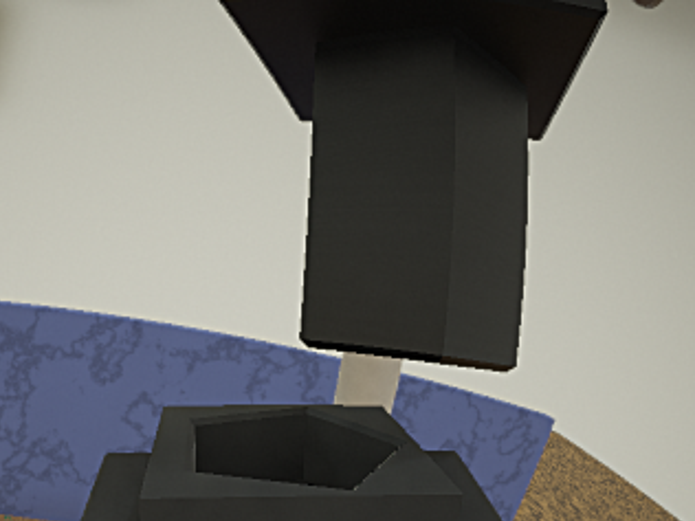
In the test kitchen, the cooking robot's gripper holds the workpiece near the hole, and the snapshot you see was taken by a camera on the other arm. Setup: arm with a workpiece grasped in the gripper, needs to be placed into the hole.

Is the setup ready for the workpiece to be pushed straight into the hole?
No. Tilt the workpiece's back end 9.7 degrees nearer to the camera, pivoting on its tip. Turn it 21.2 degrees anticlockwise, as seen from its back end. Move the workpiece 17 mm to the left and 5 mm nearer to the camera. Then push it straight in.
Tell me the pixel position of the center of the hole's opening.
(288, 440)
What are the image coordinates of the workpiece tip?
(403, 357)
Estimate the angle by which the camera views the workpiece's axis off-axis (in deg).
89.2 degrees
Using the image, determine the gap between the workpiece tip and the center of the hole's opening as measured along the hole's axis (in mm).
14 mm
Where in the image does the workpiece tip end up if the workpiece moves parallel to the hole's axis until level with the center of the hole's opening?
(395, 440)
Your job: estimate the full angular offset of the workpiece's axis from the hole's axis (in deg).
9.9 degrees
